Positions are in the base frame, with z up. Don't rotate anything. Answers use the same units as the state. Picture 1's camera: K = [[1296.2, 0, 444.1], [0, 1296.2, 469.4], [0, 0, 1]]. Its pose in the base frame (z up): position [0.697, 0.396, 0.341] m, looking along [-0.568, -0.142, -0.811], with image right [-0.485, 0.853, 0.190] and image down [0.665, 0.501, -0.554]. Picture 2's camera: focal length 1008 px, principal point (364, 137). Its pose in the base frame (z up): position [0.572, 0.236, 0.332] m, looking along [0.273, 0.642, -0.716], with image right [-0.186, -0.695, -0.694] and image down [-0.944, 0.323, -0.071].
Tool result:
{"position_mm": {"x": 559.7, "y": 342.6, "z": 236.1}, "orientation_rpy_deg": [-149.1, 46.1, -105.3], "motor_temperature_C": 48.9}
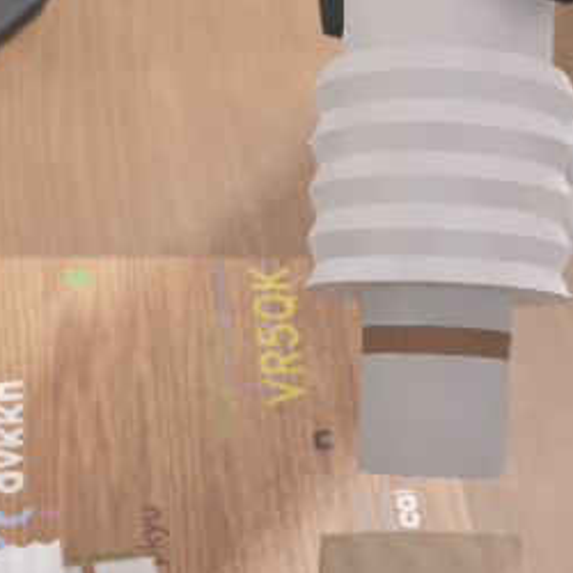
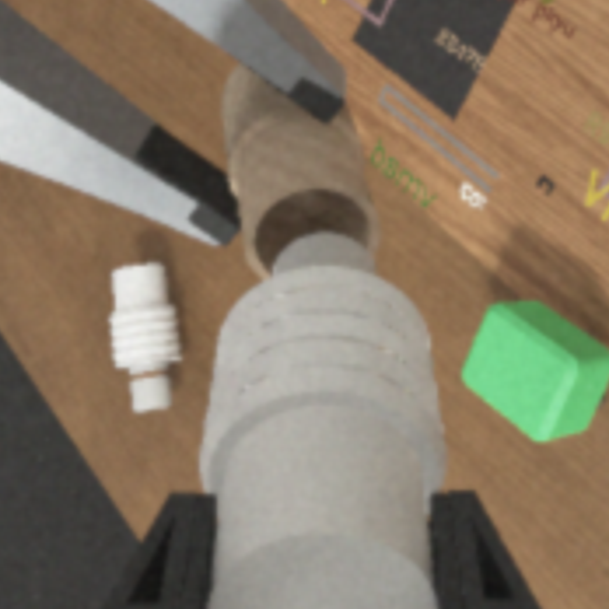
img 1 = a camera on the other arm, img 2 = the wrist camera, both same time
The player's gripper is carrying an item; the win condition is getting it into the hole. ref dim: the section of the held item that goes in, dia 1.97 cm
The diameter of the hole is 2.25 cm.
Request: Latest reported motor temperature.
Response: 48.9 C
